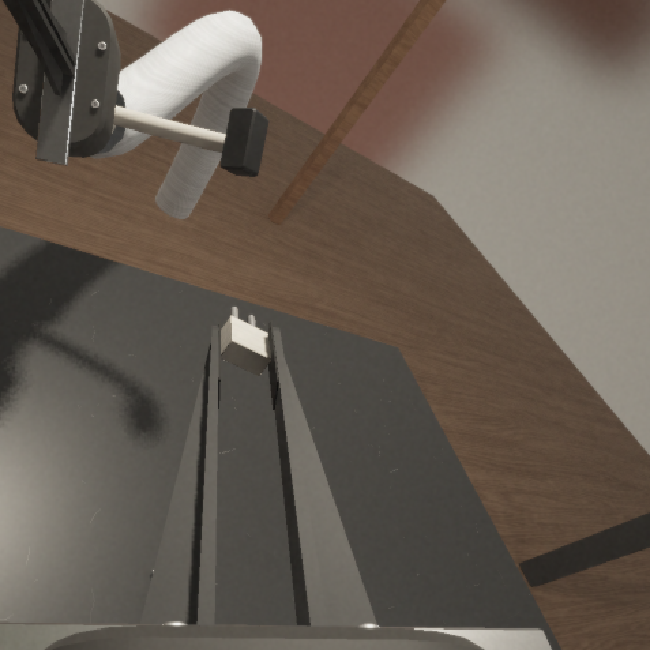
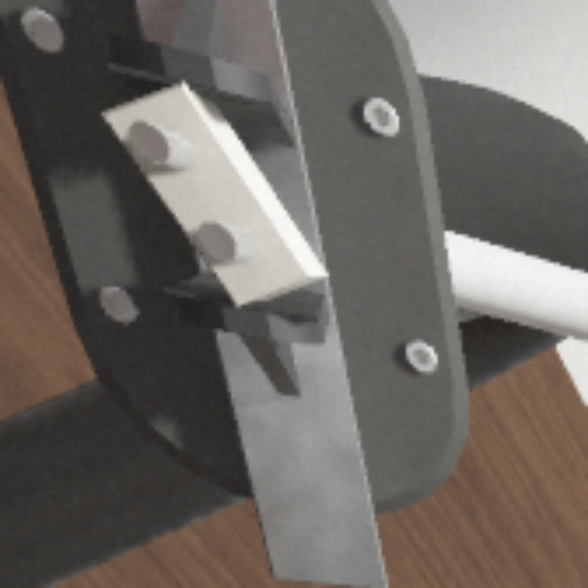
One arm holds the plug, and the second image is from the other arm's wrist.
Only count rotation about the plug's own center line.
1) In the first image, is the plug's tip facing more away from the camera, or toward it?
Away

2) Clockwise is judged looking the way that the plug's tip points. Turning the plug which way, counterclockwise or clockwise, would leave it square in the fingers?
Counterclockwise

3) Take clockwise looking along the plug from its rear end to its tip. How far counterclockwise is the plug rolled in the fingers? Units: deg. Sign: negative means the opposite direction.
-28

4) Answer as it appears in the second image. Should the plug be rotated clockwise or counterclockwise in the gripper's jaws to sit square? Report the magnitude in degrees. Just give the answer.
Clockwise, 28 degrees
